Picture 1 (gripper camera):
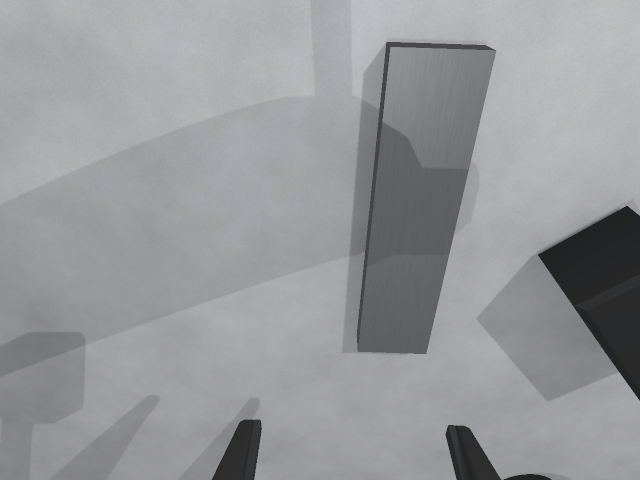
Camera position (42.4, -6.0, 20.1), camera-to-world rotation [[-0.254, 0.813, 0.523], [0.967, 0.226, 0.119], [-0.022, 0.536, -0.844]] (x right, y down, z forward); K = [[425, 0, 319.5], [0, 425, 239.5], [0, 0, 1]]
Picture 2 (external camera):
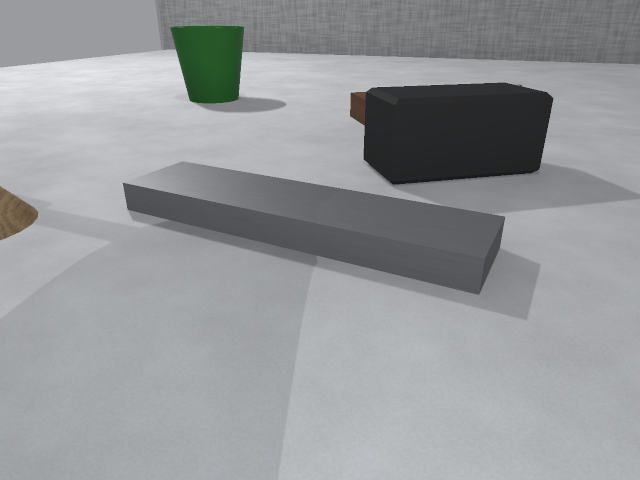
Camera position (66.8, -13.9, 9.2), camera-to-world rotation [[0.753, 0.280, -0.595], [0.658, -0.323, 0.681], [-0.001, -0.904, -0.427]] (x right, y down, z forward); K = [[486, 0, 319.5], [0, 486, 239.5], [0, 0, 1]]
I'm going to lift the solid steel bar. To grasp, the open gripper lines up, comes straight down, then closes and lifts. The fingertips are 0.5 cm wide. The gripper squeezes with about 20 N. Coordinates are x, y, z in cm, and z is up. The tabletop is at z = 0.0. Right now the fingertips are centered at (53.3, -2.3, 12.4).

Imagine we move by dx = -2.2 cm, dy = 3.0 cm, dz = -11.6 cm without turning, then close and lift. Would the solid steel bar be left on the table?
No.
